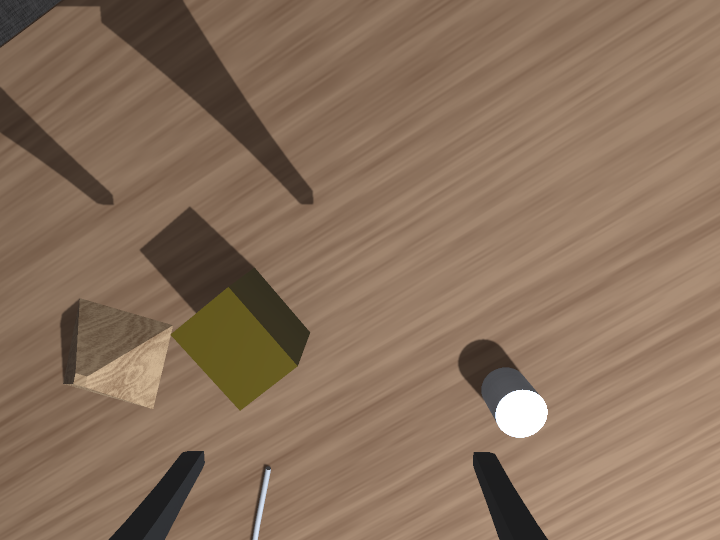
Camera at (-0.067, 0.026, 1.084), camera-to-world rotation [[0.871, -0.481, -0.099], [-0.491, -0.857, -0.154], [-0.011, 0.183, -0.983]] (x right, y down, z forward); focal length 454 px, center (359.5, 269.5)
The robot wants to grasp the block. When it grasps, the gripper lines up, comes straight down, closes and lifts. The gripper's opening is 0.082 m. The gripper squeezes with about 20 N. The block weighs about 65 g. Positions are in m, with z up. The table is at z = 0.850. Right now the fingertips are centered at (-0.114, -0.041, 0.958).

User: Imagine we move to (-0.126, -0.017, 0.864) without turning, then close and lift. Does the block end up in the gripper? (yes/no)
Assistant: no
